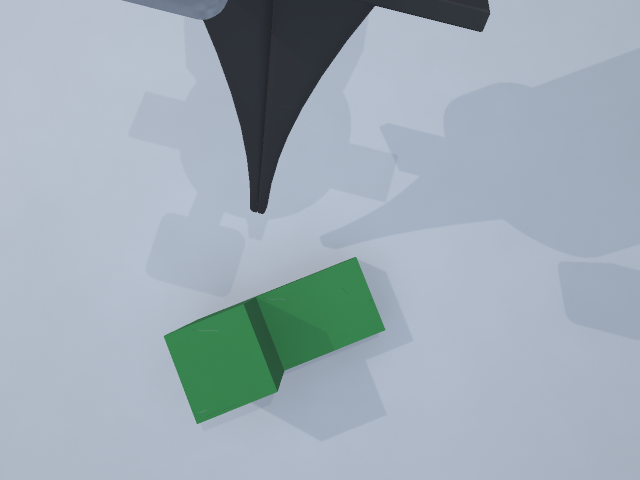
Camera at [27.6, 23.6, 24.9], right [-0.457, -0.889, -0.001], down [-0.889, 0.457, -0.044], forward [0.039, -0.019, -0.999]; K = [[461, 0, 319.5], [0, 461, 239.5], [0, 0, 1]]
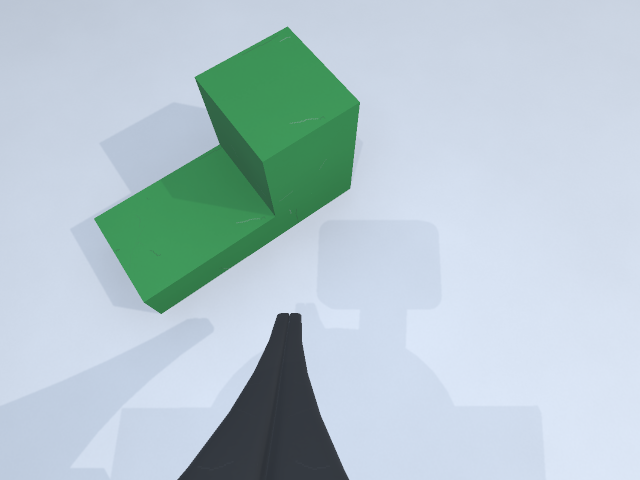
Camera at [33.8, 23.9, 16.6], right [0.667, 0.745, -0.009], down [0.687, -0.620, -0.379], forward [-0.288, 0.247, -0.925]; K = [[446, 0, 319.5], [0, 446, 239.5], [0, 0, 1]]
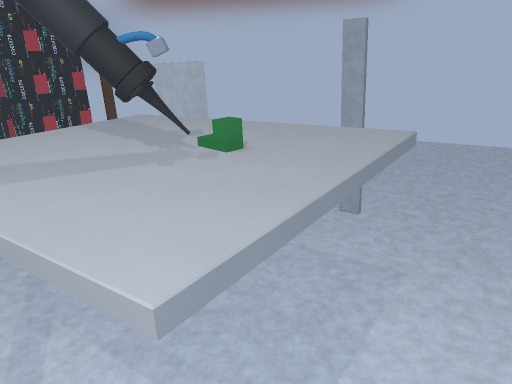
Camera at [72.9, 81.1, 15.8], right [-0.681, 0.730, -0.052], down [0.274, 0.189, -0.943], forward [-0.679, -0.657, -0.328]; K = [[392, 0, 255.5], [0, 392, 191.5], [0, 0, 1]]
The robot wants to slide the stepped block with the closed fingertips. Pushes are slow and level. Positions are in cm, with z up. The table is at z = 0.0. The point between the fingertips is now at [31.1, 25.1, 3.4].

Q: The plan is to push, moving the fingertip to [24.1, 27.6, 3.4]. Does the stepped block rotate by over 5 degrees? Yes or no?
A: No

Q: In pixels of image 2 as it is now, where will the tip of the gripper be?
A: [217, 129]

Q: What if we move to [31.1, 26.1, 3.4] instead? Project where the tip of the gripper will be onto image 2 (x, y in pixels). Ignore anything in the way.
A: [314, 297]
